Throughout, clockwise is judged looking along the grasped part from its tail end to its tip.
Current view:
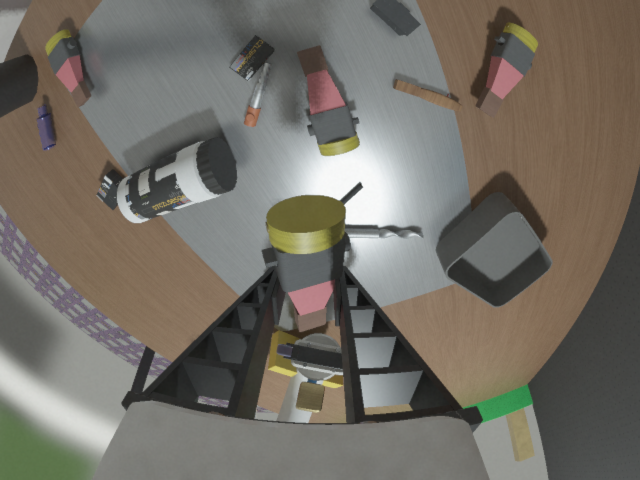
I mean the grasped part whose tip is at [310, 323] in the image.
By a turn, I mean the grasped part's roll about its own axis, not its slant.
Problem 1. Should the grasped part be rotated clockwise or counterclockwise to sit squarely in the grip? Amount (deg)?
Clockwise, 22 degrees
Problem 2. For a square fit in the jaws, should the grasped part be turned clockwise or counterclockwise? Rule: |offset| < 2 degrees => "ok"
Clockwise
